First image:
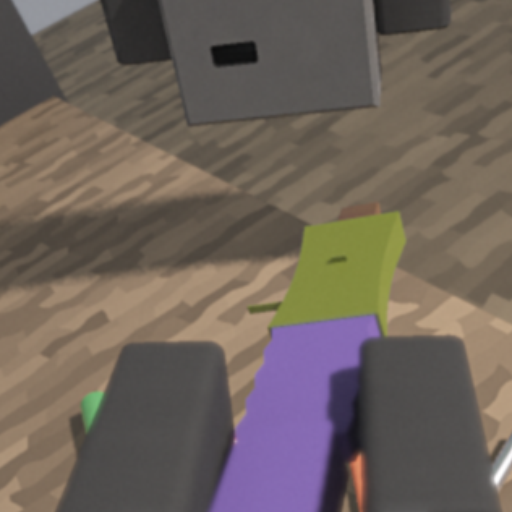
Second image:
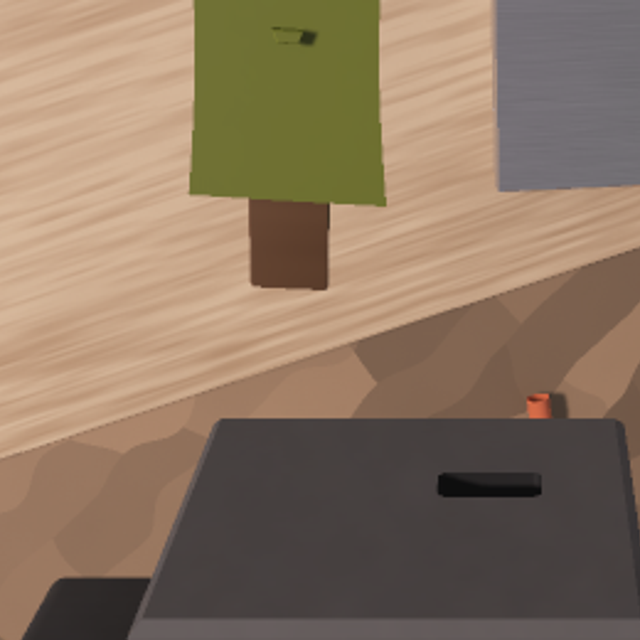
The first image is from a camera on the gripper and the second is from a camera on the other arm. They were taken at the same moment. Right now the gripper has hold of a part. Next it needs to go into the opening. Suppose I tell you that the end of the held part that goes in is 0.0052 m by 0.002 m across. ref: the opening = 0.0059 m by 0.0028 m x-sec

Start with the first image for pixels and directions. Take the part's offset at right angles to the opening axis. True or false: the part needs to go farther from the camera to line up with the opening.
False

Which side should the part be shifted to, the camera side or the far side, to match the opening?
The camera side, 13.7 mm.

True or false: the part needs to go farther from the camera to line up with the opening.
False

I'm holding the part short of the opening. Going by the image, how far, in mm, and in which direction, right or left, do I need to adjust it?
21.0 mm, left

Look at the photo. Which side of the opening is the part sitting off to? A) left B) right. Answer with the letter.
B

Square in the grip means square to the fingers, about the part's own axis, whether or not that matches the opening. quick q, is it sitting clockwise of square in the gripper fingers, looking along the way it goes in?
no

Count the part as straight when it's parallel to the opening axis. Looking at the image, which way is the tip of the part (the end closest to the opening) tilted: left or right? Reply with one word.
right

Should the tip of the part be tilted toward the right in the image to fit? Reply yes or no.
no

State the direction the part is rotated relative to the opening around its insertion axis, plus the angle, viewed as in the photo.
counterclockwise, 7.5°

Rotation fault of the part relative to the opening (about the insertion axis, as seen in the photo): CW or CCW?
CCW

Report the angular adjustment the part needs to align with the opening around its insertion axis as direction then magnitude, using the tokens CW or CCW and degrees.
CW 7.5

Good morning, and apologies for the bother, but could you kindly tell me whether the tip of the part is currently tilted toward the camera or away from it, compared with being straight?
Toward

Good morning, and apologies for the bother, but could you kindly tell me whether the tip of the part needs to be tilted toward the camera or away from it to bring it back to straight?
Away
